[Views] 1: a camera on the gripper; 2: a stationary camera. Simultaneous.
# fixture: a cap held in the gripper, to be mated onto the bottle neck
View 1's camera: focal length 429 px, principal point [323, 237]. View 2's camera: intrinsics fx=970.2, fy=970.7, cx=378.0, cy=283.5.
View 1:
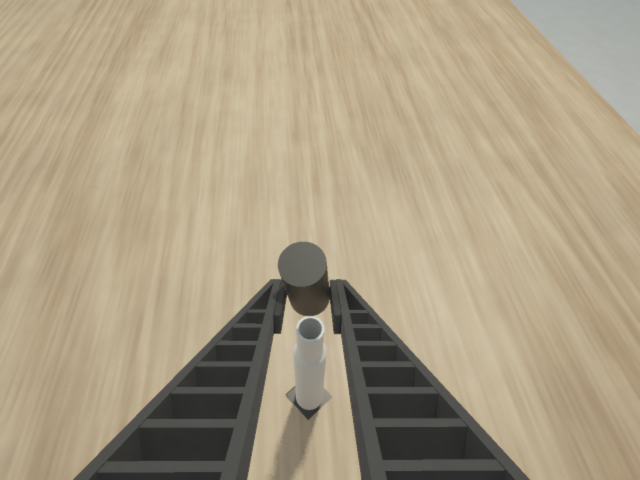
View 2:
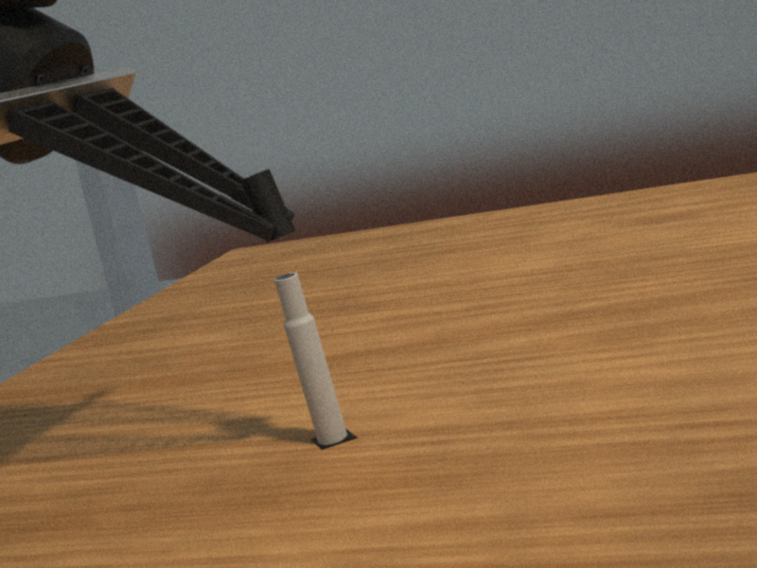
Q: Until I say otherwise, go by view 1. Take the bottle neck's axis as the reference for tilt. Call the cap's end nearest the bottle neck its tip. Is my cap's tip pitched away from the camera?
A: Yes.

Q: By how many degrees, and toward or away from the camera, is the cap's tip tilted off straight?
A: 11 degrees, away from the camera.

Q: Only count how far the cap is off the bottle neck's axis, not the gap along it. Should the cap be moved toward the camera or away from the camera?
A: toward the camera

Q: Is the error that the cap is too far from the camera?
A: Yes

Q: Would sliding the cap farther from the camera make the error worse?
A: Yes

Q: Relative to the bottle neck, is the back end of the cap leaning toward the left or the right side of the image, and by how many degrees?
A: Toward the left side, 4 degrees
